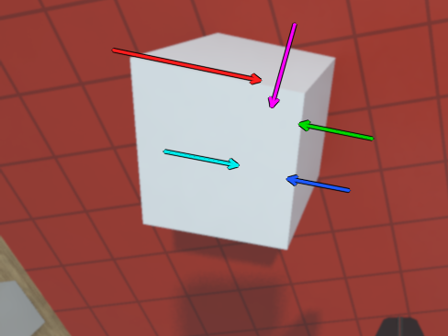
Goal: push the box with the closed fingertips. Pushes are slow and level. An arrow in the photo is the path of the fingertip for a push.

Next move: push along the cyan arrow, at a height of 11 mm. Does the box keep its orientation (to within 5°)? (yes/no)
no
